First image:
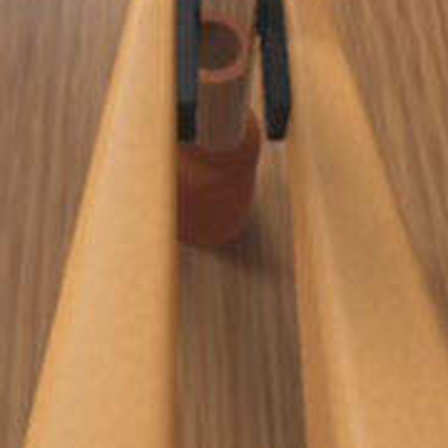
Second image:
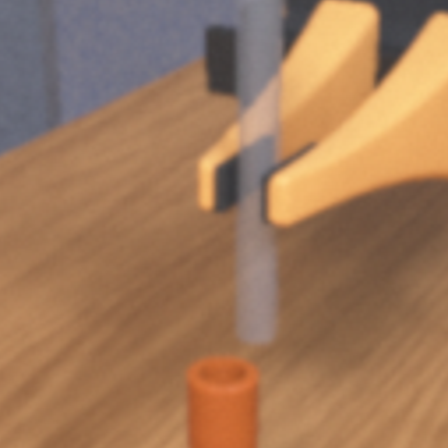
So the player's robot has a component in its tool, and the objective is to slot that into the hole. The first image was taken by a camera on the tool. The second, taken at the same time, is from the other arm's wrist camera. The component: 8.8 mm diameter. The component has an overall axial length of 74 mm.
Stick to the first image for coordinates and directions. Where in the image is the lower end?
[217, 126]
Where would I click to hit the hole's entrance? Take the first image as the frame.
[212, 45]
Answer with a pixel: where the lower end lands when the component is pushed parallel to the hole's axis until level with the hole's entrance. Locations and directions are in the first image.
[216, 131]
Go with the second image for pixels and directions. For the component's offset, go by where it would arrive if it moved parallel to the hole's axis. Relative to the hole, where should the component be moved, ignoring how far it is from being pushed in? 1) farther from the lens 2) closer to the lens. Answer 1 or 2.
2
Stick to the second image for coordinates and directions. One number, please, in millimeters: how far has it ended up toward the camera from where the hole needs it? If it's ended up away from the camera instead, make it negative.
-15 mm
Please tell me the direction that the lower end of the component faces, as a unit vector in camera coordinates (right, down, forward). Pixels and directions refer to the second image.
[-0.02, 0.84, 0.54]
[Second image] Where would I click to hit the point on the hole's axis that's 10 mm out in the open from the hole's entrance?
[222, 329]
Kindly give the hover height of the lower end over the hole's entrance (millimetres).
2
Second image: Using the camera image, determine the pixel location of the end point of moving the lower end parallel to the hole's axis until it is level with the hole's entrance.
[256, 342]
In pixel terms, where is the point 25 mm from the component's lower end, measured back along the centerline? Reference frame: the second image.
[257, 227]
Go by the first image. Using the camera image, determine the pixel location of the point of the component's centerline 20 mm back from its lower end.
[222, 63]
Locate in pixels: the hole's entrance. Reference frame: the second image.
[222, 372]
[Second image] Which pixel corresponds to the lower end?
[256, 335]
